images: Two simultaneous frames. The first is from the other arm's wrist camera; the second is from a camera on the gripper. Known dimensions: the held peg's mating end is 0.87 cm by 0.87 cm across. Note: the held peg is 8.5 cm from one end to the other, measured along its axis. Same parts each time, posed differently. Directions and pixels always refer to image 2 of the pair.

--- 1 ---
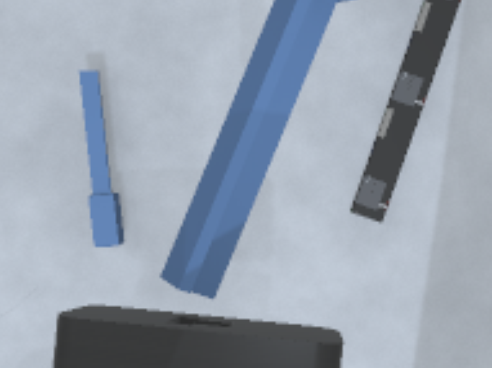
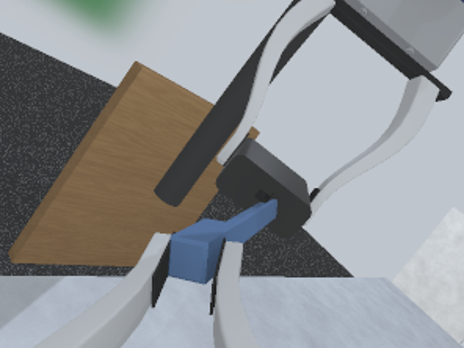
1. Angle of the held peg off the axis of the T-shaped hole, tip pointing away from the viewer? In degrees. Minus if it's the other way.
+8

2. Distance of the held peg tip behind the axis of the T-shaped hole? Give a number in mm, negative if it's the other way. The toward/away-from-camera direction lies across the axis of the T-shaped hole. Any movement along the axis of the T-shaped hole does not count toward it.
+2

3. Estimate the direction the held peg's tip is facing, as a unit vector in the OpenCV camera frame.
[0.31, -0.03, 0.95]

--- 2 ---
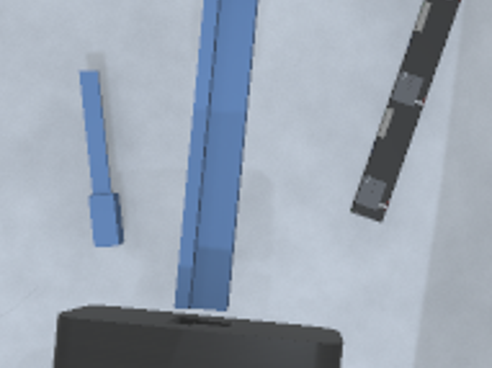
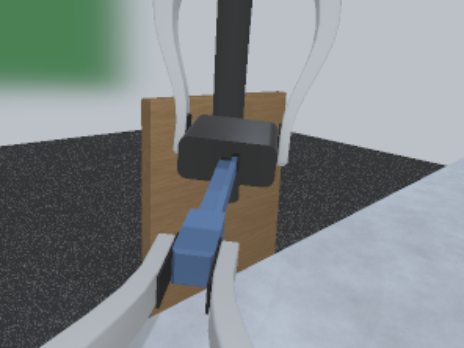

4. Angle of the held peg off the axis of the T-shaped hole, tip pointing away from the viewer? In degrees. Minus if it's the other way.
0

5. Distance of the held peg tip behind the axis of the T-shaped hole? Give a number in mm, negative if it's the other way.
0

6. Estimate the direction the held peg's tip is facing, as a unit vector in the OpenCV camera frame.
[0.06, -0.31, 0.95]

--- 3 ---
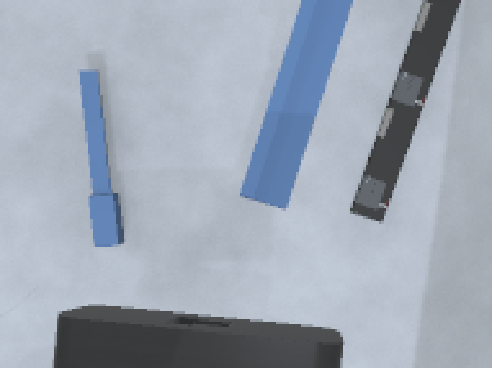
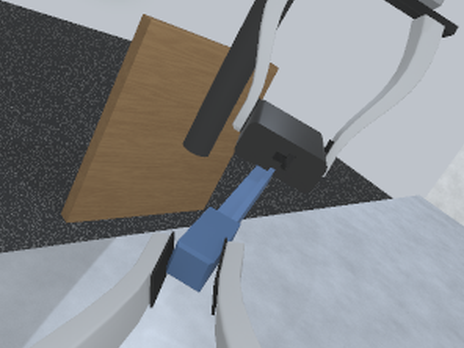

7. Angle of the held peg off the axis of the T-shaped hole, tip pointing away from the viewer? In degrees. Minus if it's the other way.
+5

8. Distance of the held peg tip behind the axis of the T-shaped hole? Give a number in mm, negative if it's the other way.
-2

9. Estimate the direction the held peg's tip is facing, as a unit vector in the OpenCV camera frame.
[0.27, -0.26, 0.93]

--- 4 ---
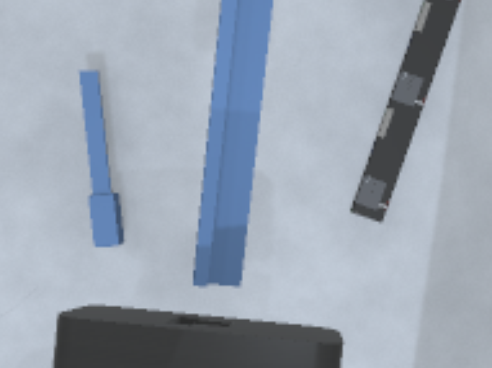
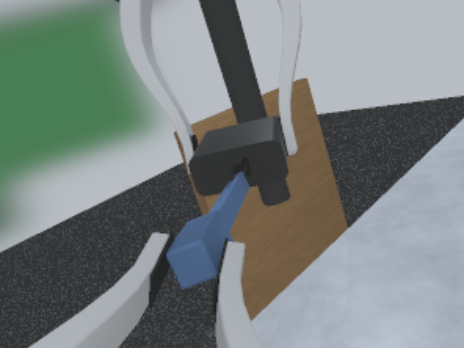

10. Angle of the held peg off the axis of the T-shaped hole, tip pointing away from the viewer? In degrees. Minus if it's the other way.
+7

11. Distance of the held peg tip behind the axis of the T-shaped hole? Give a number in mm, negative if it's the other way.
+4

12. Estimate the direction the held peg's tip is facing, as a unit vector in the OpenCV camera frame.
[0.12, -0.19, 0.97]
